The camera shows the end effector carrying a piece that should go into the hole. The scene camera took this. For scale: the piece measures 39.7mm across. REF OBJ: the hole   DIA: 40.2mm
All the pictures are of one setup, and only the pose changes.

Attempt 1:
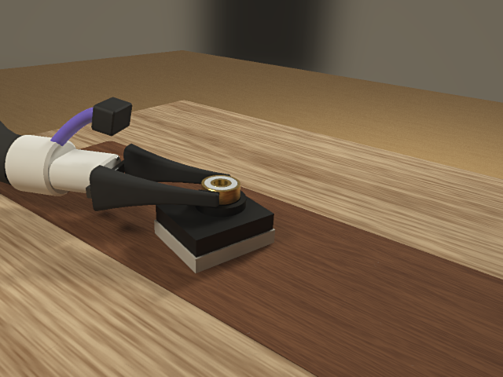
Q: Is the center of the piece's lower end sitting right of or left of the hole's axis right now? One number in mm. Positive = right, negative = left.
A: 0.0

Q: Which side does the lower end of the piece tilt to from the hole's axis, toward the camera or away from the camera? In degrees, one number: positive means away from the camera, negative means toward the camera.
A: 0

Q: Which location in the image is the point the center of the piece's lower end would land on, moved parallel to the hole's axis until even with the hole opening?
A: [220, 196]

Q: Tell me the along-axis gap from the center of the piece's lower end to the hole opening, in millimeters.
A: 1.0

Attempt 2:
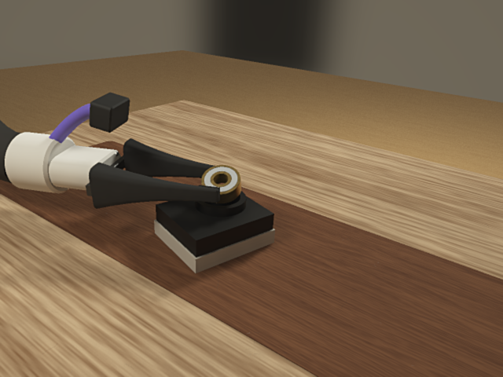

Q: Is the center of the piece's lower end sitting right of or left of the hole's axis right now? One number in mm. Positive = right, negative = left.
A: +1.3

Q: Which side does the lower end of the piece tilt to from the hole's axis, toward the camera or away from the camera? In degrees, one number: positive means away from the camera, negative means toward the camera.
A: +24

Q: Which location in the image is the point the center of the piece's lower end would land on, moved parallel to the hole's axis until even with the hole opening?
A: [222, 195]

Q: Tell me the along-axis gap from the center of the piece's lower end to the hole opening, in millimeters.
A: 8.4

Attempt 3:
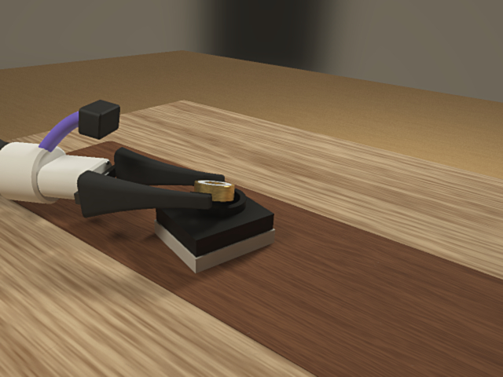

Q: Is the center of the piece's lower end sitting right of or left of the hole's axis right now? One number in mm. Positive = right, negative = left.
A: -7.3

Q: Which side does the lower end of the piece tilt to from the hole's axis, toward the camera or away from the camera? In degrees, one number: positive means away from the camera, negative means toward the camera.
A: -18

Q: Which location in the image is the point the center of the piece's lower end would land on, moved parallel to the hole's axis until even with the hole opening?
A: [213, 203]

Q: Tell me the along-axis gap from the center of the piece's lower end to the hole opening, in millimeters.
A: 6.5

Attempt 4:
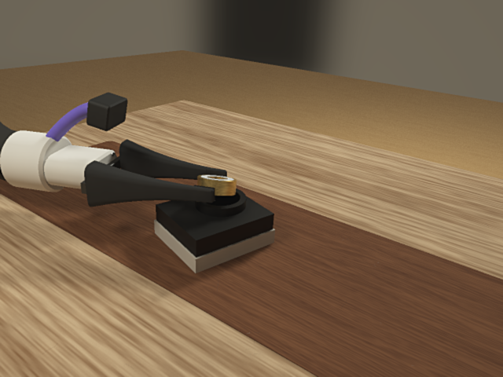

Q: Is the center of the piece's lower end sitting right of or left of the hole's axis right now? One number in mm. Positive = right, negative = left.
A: -4.9

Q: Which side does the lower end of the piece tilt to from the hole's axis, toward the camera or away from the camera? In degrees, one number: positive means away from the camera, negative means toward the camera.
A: -17

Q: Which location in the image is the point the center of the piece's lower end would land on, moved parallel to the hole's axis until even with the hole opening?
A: [216, 197]

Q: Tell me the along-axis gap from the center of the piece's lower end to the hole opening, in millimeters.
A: 6.1

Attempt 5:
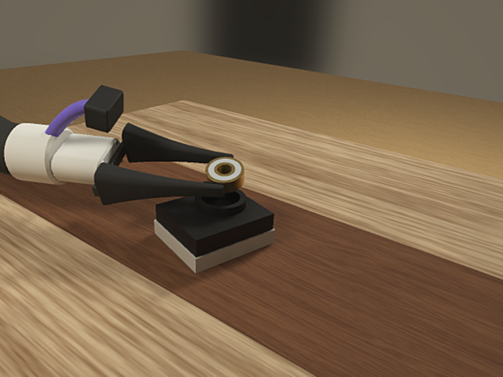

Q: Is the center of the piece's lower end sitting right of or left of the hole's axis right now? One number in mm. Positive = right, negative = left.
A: +4.4

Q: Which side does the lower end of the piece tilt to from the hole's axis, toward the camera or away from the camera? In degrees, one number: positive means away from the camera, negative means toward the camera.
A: +19

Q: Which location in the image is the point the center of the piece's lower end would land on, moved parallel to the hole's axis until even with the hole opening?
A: [225, 192]

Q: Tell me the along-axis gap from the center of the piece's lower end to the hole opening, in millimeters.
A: 14.6

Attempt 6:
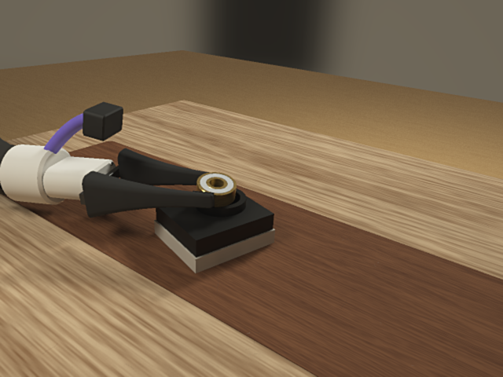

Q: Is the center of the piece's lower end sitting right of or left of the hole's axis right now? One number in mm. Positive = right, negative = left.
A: -5.3

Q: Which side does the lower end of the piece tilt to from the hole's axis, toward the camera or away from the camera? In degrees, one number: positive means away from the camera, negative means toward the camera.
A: +10

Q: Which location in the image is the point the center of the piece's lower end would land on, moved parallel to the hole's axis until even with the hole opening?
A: [215, 198]

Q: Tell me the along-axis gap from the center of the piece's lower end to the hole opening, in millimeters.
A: 4.4

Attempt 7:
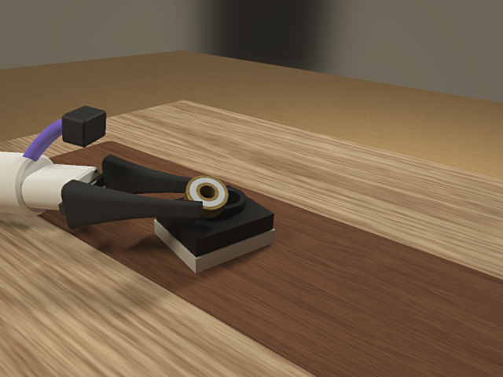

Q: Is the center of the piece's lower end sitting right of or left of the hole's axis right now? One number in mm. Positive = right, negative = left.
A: -16.0

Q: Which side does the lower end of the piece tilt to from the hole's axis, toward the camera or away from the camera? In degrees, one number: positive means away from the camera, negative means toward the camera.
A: +26

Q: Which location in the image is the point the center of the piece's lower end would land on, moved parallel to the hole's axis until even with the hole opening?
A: [204, 210]

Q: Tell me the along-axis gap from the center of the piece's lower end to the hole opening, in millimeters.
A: 10.1

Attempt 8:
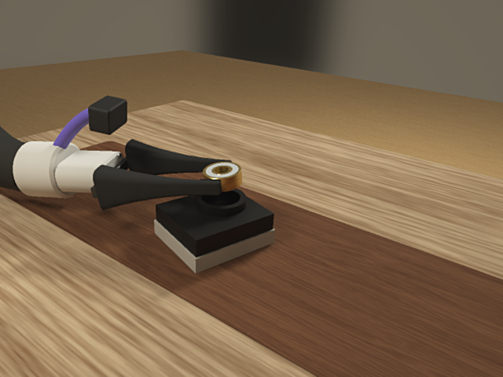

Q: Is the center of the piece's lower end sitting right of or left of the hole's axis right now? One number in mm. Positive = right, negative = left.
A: +2.4

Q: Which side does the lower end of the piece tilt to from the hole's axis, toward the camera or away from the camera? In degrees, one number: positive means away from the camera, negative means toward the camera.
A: +3

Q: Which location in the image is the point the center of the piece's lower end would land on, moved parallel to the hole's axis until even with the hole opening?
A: [223, 193]

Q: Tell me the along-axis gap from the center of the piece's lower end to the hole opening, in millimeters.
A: 12.4
